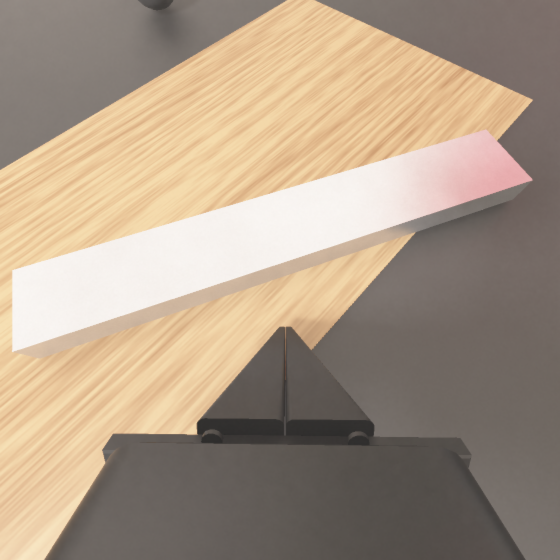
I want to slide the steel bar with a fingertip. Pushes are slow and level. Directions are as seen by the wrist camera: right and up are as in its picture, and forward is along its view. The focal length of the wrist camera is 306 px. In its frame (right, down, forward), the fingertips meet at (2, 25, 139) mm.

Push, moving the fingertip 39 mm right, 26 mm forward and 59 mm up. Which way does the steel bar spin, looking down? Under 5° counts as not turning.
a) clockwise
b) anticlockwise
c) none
b
